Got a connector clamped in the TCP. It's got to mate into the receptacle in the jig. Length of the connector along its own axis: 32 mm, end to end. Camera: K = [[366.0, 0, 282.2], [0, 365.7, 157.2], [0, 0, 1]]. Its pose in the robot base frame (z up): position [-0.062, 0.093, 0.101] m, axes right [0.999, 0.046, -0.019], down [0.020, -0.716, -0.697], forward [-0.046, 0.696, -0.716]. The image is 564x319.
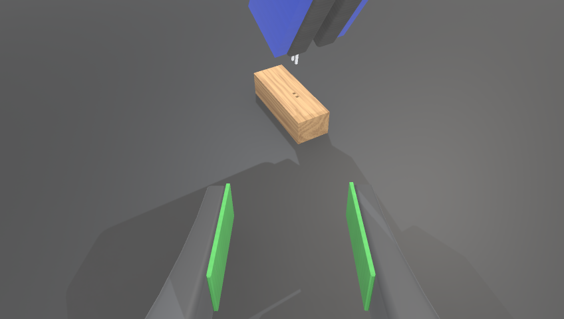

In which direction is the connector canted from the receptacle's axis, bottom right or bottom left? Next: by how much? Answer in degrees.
Can't tell exactly from this view: probably between 13° left and 23° right. I'd look again from closer, or from another side.
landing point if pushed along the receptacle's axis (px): [294, 95]
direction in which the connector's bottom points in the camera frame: [-0.06, 0.66, 0.75]
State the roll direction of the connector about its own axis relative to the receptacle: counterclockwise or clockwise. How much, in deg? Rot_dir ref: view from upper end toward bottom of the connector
Hard to tell from this view: probably between 13° clockwise and 36° counterclockwise. A closer look or another angle would help.
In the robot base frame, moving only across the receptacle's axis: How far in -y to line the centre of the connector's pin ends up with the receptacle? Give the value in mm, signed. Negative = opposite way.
-0.3
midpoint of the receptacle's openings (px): [295, 94]
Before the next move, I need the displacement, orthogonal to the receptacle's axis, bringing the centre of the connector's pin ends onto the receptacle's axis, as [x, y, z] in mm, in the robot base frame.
[0.5, 0.3, 0.0]
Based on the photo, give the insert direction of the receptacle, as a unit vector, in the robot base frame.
[0.00, 0.00, -1.00]
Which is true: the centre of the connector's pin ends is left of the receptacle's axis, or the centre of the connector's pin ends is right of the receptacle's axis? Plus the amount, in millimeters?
left, 0.5 mm
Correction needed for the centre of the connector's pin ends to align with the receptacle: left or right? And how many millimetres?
right, 0.5 mm
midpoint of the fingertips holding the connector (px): [296, 21]
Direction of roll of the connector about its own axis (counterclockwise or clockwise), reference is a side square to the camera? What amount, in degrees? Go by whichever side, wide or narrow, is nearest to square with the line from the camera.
Unclear from this view: probably between 26° counterclockwise and 74° counterclockwise. I'd look again from closer, or from another side.
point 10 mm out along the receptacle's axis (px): [295, 73]
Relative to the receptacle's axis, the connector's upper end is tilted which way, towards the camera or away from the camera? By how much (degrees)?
Unclear from this view: probably between 13° towards and 23° away. I'd look again from closer, or from another side.
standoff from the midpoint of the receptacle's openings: 15.5 mm
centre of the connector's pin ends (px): [294, 61]
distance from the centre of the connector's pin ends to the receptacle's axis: 0.6 mm
